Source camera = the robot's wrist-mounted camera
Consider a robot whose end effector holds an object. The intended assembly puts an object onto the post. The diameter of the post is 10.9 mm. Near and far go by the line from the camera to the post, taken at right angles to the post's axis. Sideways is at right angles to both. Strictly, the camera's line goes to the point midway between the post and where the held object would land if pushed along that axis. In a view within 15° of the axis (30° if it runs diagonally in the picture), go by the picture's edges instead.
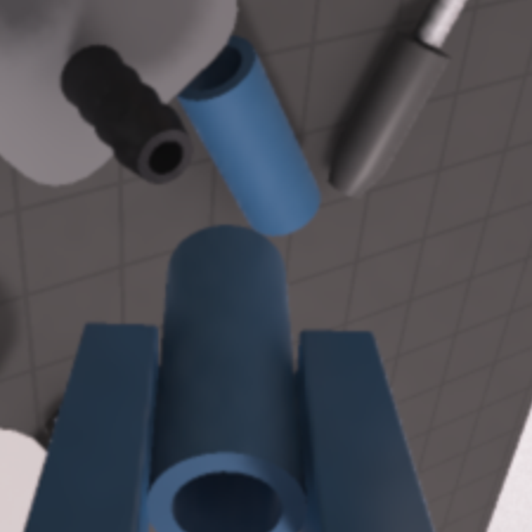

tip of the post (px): (166, 157)
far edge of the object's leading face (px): (252, 314)

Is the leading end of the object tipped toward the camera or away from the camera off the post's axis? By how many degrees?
21 deg away

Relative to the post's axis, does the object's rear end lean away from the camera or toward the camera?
toward
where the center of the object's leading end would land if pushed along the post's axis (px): (189, 229)

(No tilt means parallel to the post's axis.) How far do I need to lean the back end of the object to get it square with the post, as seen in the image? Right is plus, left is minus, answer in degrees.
22°

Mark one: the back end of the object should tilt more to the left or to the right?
right
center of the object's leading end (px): (226, 272)
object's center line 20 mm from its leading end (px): (226, 370)
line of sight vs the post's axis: 42 deg
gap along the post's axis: 0.0111 m

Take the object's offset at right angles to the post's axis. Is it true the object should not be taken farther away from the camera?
Yes

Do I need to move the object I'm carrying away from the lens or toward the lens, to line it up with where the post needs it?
I need to move it toward the lens.
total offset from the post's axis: 0.0142 m
